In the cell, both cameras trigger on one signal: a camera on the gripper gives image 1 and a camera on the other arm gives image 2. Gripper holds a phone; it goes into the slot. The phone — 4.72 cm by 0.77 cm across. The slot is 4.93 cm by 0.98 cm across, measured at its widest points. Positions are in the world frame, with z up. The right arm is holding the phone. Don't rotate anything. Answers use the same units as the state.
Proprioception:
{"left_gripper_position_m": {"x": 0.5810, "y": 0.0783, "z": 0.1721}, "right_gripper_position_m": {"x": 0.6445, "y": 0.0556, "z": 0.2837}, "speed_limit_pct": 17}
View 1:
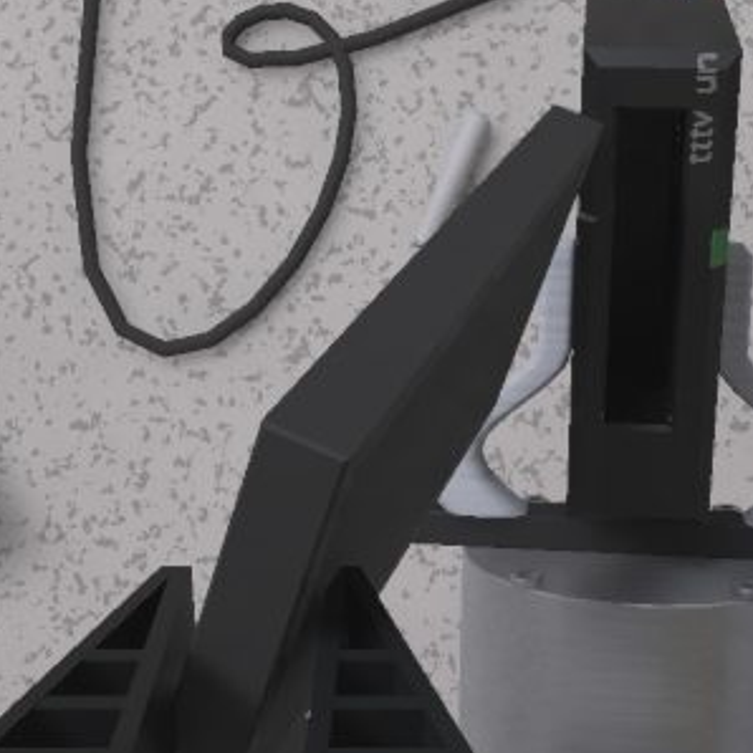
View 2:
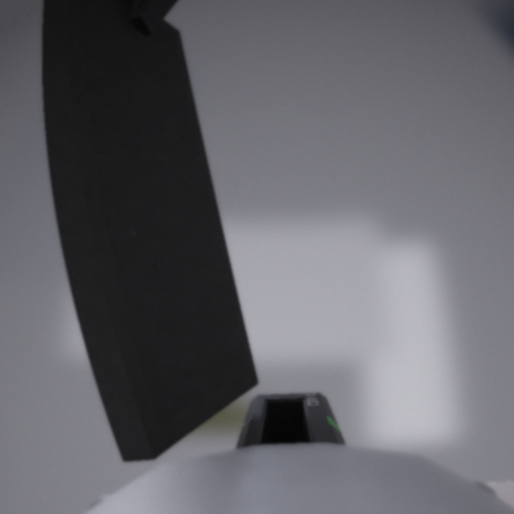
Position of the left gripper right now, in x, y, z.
{"x": 0.5810, "y": 0.0783, "z": 0.1721}
